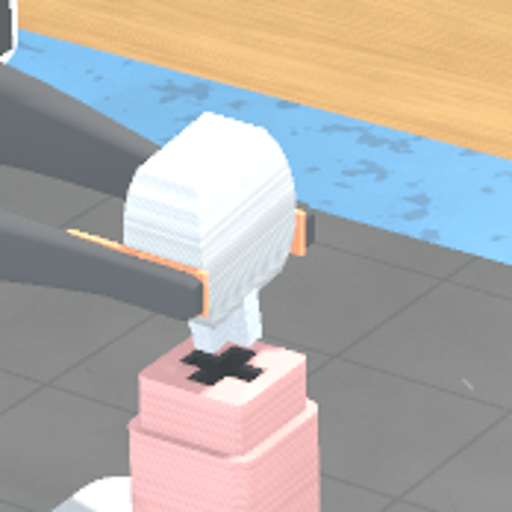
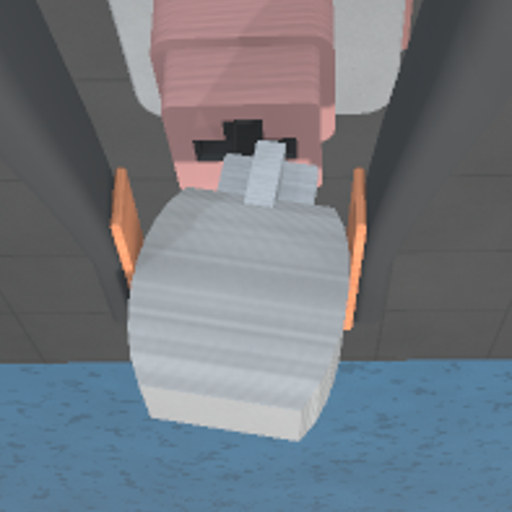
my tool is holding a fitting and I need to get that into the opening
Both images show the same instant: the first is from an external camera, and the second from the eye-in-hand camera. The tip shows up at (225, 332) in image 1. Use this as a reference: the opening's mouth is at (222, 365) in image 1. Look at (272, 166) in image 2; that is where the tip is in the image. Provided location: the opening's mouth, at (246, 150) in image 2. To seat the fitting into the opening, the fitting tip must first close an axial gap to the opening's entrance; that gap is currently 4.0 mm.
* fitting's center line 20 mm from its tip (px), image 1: (211, 230)
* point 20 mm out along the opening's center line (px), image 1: (220, 254)
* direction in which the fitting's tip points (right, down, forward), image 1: [0.09, 0.72, 0.69]
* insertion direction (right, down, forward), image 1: [0.00, 0.81, 0.58]
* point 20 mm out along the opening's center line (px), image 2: (243, 280)
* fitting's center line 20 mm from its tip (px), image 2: (245, 300)
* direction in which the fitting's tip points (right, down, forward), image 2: [0.16, -0.89, 0.43]
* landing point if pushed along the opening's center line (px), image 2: (272, 142)
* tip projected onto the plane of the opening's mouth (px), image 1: (225, 354)
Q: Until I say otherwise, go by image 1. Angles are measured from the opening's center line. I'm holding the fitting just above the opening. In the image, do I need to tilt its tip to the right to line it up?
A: No
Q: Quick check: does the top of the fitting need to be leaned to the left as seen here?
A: No.
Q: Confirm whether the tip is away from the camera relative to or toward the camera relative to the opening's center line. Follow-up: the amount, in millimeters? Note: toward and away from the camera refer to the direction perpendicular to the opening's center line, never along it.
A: 4 mm away
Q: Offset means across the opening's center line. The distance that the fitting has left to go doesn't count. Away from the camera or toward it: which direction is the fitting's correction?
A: Toward the camera.
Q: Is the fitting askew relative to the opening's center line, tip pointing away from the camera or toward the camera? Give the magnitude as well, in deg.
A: 8° away
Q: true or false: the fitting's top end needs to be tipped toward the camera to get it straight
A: false
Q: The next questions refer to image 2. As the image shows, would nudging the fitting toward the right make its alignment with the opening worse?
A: Yes
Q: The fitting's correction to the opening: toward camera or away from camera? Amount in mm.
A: Away from camera, 2 mm.
